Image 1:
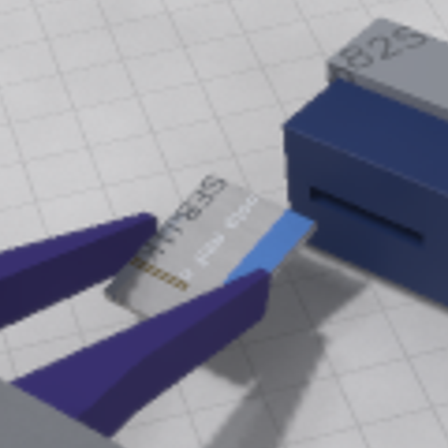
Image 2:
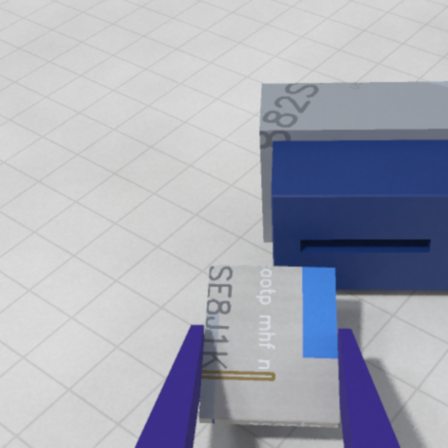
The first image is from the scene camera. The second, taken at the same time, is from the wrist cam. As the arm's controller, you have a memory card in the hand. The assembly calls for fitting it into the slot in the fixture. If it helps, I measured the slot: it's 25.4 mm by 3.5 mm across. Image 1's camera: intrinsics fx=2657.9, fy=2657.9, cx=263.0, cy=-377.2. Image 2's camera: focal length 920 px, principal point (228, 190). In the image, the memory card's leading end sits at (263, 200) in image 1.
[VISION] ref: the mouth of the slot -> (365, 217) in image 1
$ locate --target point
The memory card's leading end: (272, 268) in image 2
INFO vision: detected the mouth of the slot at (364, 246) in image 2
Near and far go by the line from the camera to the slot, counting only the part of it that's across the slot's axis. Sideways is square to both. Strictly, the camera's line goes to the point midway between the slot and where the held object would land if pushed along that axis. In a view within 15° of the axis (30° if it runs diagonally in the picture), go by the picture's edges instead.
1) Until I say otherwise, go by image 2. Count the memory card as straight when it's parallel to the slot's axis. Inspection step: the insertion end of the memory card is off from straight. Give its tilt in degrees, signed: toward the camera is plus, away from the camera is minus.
10°
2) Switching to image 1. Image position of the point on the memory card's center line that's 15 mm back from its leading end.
(213, 256)
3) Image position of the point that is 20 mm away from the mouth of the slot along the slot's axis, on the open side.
(298, 278)
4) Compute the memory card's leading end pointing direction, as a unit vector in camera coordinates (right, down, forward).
[0.60, -0.54, 0.60]
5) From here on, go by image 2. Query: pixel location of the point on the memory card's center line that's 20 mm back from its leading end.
(270, 360)
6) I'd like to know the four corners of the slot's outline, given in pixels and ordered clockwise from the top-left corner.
(300, 239), (430, 239), (429, 252), (300, 252)
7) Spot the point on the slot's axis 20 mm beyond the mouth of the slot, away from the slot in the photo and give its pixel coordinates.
(371, 322)
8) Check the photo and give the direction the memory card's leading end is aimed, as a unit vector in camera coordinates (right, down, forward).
[0.05, -0.77, 0.64]
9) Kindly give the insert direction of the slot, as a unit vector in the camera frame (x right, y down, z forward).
[0.05, -0.64, 0.77]
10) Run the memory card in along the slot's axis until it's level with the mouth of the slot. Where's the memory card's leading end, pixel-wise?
(272, 244)
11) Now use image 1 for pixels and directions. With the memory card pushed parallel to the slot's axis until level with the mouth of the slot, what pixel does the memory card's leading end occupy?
(285, 180)
